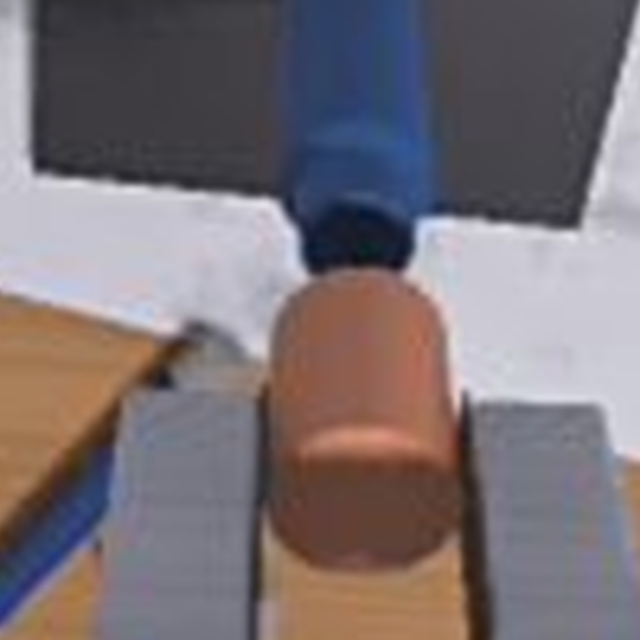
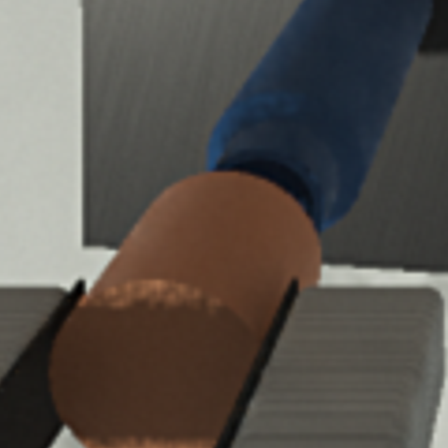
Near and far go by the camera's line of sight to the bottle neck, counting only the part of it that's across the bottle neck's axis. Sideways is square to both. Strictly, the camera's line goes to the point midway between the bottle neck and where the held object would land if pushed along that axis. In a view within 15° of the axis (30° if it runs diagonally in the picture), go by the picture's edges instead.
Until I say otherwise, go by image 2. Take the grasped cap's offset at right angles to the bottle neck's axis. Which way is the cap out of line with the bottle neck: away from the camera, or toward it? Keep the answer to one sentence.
It is out of line toward the camera.
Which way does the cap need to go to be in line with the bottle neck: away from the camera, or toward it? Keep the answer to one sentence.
It needs to go away from the camera.
